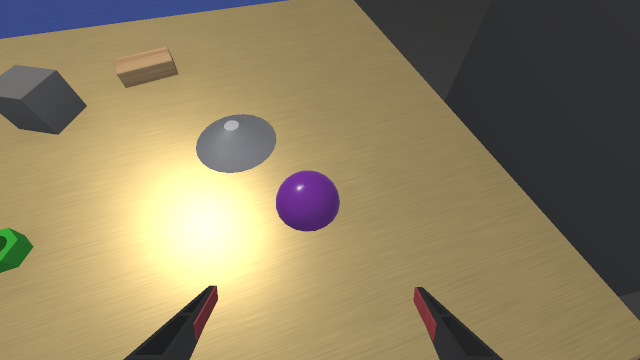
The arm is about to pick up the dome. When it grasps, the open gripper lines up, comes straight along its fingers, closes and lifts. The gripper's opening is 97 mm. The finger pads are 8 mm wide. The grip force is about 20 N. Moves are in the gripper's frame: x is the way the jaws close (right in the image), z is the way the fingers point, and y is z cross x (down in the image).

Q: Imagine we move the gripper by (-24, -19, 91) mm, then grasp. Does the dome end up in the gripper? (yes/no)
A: yes

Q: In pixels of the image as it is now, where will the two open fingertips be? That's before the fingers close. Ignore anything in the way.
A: (225, 196) and (348, 198)

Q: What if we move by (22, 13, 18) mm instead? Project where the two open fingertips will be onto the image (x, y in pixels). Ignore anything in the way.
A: (270, 291) and (439, 292)

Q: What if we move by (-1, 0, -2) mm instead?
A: (214, 294) and (413, 296)

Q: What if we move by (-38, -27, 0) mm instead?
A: (130, 242) and (338, 244)

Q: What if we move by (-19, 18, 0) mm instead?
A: (183, 322) and (373, 323)

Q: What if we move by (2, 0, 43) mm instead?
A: (244, 249) and (395, 250)

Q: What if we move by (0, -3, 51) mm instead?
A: (244, 238) and (389, 239)
